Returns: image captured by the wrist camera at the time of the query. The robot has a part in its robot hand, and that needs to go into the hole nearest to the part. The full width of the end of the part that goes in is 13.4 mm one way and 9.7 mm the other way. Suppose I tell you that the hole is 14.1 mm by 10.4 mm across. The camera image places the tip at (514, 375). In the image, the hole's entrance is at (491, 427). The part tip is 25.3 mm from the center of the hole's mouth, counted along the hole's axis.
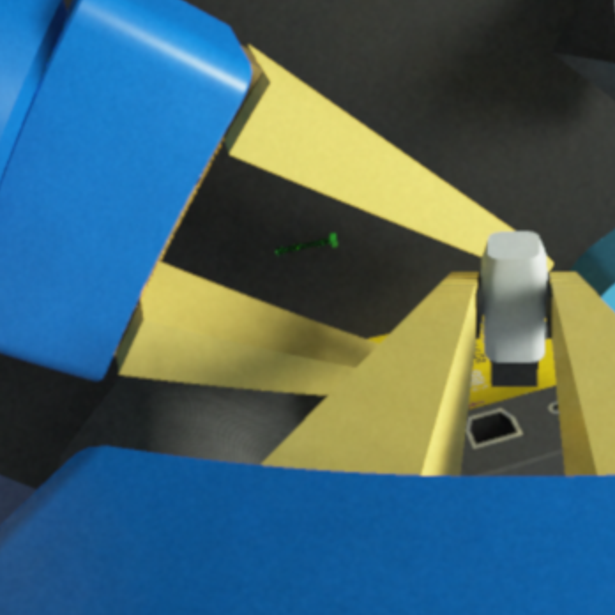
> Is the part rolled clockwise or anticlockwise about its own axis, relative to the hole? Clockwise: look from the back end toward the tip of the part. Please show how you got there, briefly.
Across its tip, its midline runs from (491, 375) to (537, 375)
Matched to the hole, that would run from (492, 381) to (535, 368)
So it's rolled about 21° clockwise
=> clockwise
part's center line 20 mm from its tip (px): (514, 326)
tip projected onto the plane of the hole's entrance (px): (513, 428)
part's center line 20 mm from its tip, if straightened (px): (515, 325)
